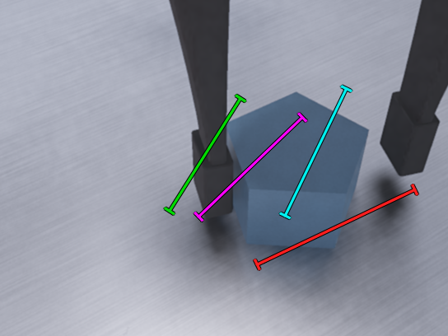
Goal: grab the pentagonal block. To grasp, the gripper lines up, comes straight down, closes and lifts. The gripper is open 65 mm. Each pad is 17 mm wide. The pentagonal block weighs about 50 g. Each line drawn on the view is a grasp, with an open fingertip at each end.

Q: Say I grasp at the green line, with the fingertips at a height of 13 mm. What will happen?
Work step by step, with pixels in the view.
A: Open fingertips: (169, 211) and (240, 98)
Way in: clear.
The fingers overlap it by 18 mm from their tips.
They only catch its edge, so the first finger pushes it aside.
Answer: A finger catches its edge, and pushes it aside.
